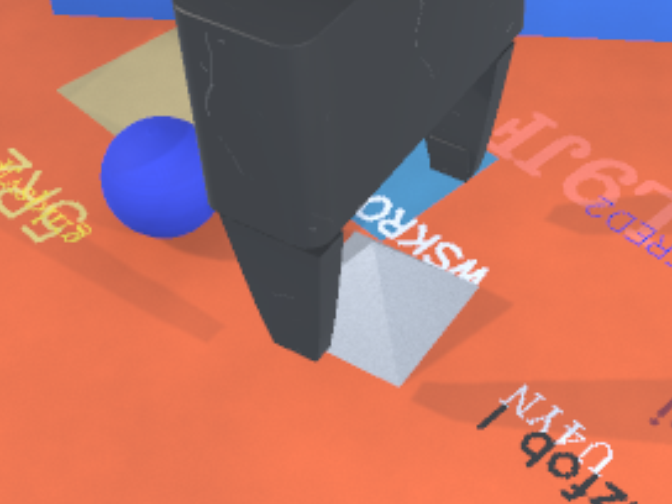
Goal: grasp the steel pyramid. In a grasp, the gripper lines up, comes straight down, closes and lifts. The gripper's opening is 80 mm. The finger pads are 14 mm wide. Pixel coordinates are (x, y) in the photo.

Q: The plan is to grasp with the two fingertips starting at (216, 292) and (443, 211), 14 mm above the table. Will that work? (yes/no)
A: no
